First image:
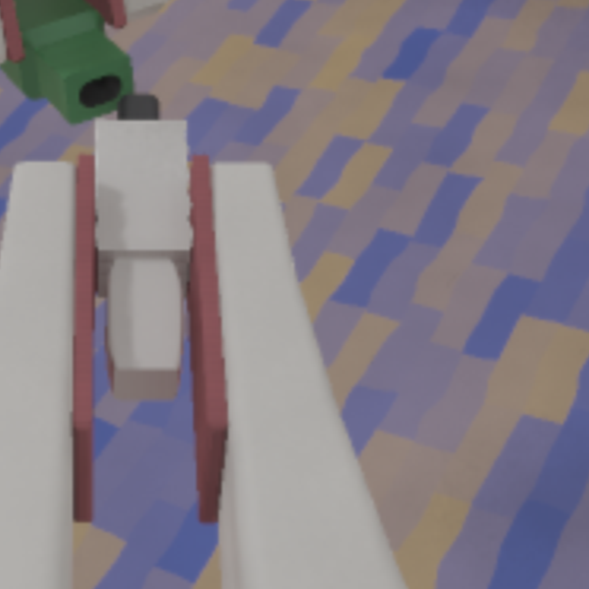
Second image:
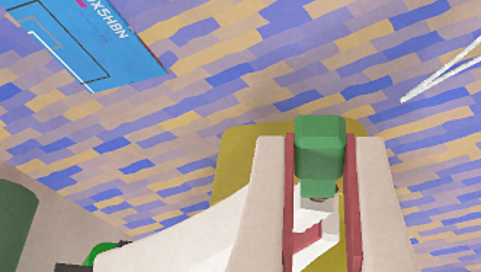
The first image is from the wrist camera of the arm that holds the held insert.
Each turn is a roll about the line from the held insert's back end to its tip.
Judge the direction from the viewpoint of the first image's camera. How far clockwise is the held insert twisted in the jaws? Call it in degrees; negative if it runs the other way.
0.4
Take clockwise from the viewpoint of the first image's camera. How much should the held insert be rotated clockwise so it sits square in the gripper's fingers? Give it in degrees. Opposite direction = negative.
-0.4
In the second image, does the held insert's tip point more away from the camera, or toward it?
toward
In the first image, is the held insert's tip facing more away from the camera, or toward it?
away
